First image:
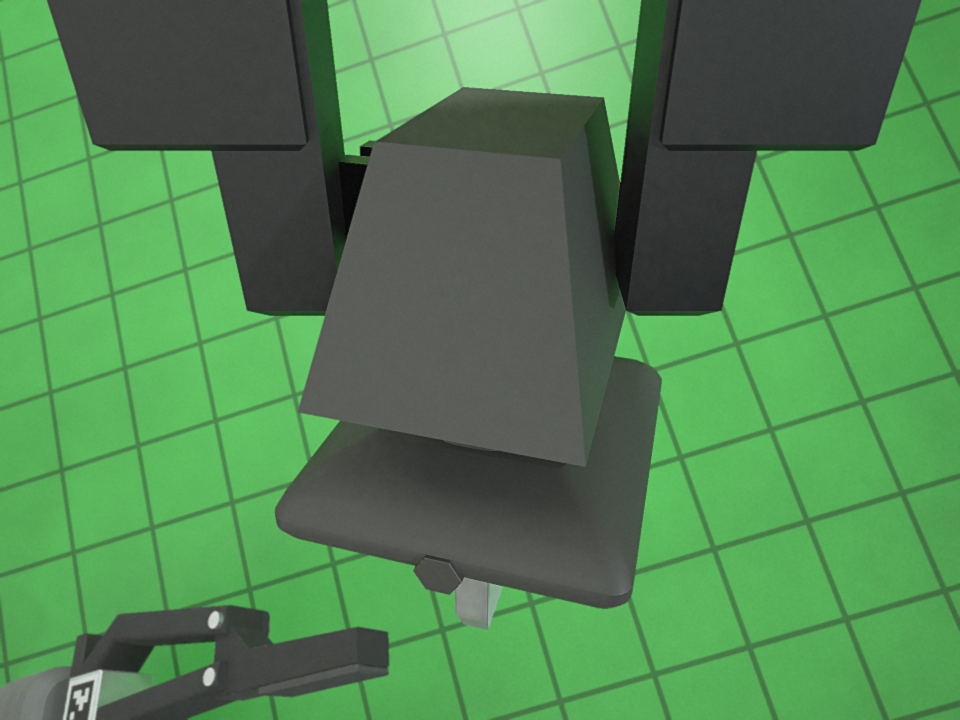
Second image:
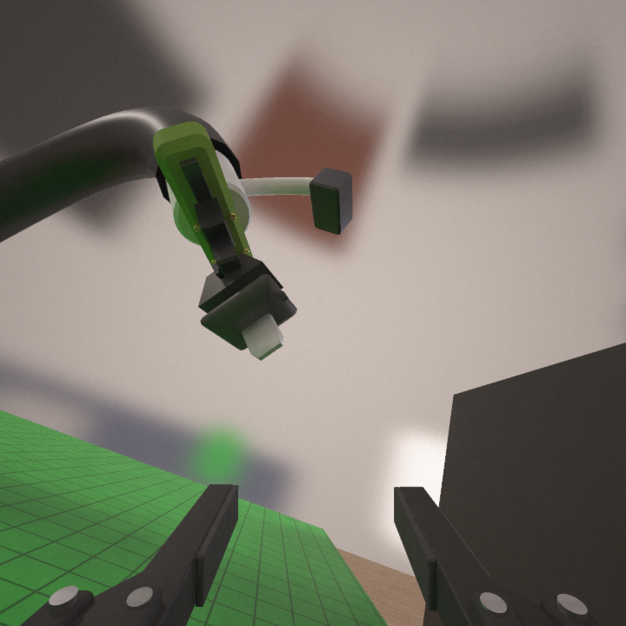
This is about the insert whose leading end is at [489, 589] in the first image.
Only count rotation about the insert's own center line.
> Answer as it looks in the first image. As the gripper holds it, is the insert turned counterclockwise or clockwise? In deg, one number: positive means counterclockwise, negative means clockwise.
-16

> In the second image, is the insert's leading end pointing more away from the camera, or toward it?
toward

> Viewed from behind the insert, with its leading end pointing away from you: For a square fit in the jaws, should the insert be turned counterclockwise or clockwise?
counterclockwise

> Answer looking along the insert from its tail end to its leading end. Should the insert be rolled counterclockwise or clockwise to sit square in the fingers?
counterclockwise
